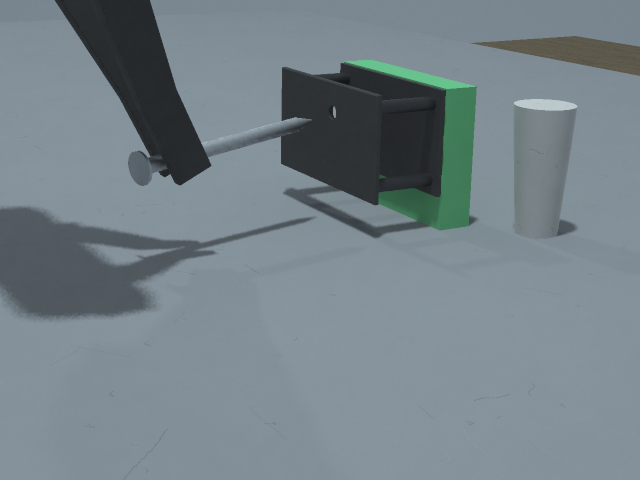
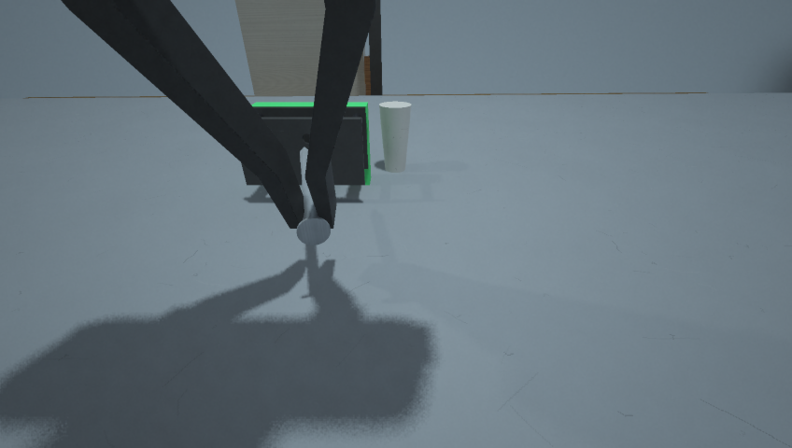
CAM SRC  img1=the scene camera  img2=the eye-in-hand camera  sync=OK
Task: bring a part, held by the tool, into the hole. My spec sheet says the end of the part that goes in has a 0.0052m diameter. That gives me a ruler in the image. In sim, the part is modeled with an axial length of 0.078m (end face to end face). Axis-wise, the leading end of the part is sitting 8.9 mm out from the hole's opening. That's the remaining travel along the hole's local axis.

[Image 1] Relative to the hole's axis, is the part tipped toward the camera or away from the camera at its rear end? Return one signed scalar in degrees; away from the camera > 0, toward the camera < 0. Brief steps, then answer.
If it were straight, the part would be seen about 61° from end-on
It's seen about 48° from end-on
Its rear end leans 61 - 48 = 13° toward the camera, so its tip points away from the camera
Answer: -13
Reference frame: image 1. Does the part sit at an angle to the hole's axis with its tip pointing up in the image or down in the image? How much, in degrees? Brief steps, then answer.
Tip at (311, 120)
50 mm back along its center line: (206, 149)
If it were straight, that would be at (185, 131)
The difference has a component of 19.4 px down in the image
At about 2.93 px/mm, that's 19.4 / 2.93 = 6.6 mm
Its rear end leans asin(6.6 / 50) = 8° that way, so its tip points up in the image
Answer: up, 8°
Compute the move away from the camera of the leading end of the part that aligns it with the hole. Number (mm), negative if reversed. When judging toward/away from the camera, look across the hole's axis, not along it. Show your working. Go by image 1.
Image 1: tip at (311, 120), hole at (332, 112)
Image 2: tip at (304, 147), hole at (307, 138)
Let g be the gap along the axis, d the offset away from image 1's camera, and s the offset downward in image 1
s ≈ 2.2 mm
In image 1 it looks 7.9 mm out along the axis: 0.87 g + 0.5 d = 7.9
In image 2 it looks 1.6 mm across the axis (right is positive): -0.57 d + 0.82 s = 1.6
Solving: g = 8.9 mm, d = 0.4 mm
Answer: -0.4
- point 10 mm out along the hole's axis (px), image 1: (308, 114)
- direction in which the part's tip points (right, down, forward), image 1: [0.71, -0.26, 0.66]
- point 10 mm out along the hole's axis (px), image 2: (302, 144)
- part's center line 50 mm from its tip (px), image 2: (309, 192)
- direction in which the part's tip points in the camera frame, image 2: [-0.26, -0.56, 0.79]
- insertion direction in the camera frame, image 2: [0.00, -0.51, 0.86]
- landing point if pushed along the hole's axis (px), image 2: (308, 142)
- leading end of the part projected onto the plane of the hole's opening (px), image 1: (332, 118)
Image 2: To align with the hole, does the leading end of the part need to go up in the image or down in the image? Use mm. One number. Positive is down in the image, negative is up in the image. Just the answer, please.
-2.2
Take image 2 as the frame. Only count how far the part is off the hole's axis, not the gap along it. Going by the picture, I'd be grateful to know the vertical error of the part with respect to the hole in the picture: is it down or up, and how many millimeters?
Down, 2.2 mm
